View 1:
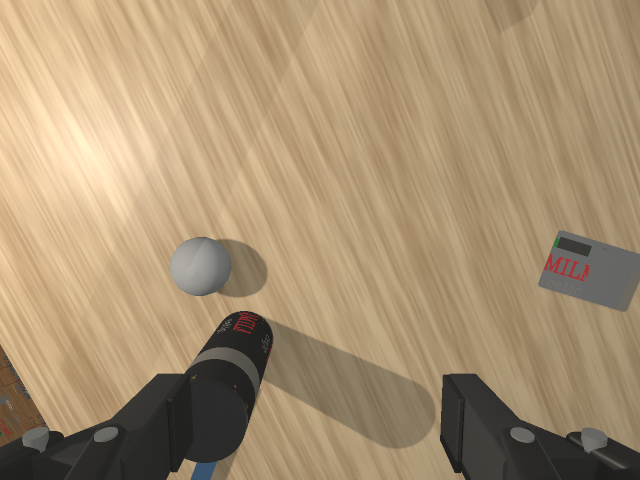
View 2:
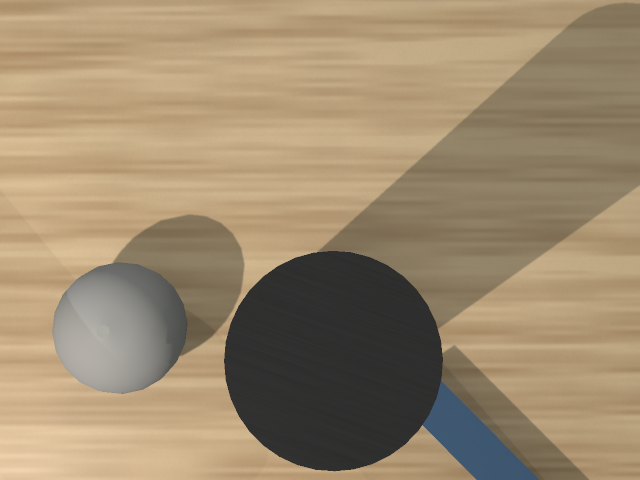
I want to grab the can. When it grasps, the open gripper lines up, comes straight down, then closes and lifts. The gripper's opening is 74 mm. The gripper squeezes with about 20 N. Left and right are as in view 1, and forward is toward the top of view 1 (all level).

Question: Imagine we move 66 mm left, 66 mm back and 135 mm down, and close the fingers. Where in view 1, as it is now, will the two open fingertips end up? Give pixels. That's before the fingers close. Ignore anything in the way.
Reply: (161, 386) and (274, 386)

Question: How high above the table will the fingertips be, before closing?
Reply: 113 mm

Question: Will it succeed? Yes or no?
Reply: Yes

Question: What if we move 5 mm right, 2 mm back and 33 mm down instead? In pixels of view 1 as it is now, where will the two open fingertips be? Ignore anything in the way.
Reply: (233, 364) and (429, 364)

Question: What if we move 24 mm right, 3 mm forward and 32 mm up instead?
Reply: (255, 478) and (597, 479)
